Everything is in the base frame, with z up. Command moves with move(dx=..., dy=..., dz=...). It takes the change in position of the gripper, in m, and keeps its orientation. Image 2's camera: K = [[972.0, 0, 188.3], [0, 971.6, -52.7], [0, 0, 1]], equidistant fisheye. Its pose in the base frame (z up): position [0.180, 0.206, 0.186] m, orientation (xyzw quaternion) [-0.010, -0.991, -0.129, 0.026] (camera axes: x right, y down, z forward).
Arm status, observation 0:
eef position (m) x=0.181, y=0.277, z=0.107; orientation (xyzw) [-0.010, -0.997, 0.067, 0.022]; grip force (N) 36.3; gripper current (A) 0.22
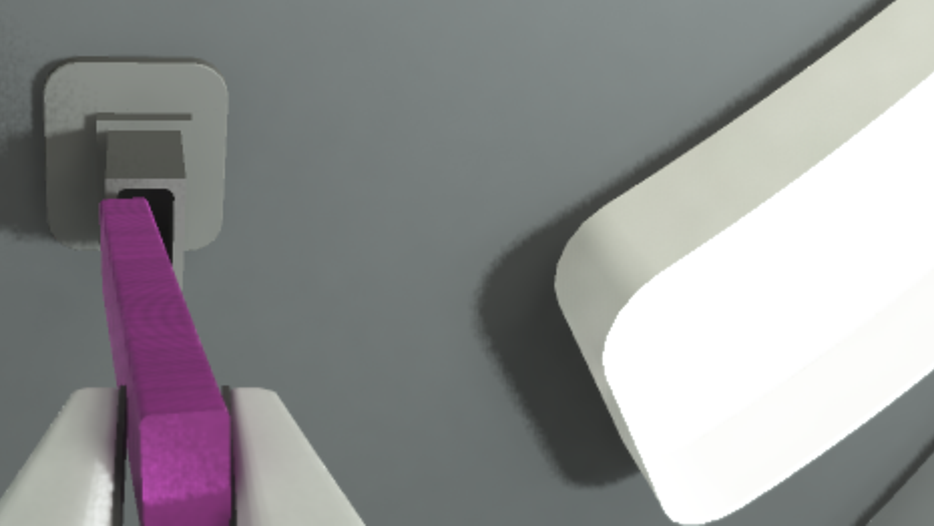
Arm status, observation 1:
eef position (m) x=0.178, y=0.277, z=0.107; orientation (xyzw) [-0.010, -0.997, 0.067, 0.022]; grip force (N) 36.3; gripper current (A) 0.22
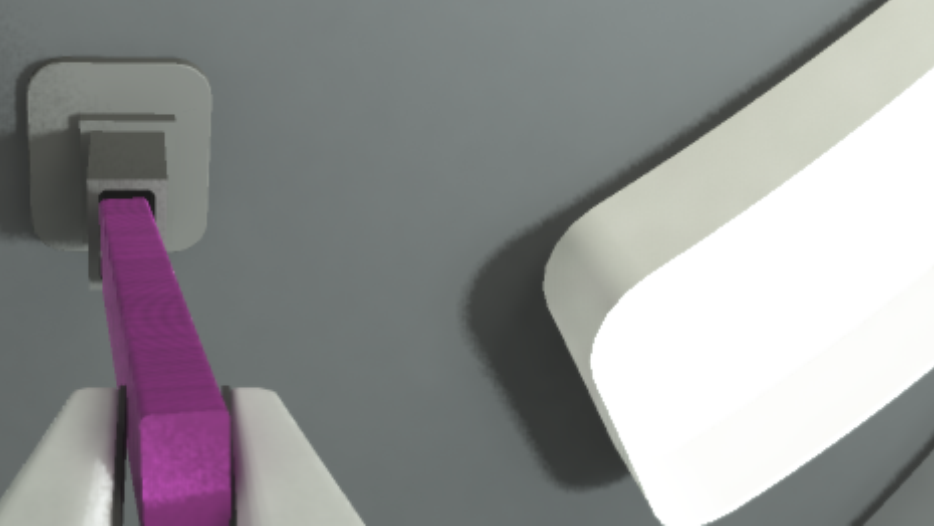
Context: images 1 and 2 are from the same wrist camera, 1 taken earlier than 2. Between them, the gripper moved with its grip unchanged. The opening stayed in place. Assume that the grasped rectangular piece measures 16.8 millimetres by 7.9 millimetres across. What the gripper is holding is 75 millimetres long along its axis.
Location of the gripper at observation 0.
x=0.181, y=0.277, z=0.107
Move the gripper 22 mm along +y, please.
move(dx=0.000, dy=0.022, dz=0.000)
